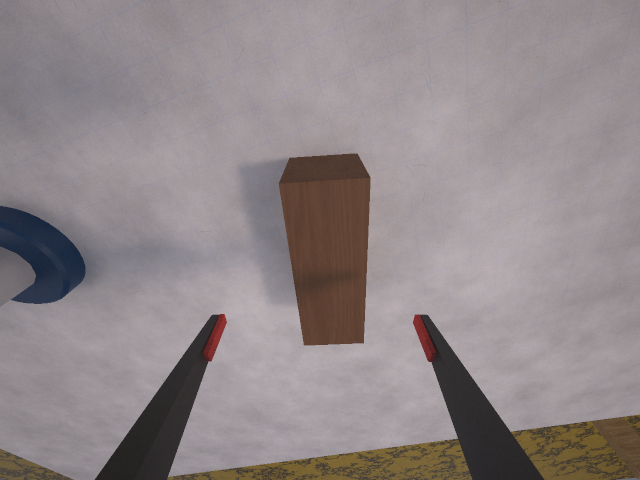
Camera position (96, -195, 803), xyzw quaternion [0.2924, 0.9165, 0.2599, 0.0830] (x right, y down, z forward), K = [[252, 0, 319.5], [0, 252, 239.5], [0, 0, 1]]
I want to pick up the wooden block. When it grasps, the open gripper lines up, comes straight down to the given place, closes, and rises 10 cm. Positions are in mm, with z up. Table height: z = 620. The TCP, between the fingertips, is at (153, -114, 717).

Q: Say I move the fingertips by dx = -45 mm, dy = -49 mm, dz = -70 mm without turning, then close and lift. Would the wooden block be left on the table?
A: Yes
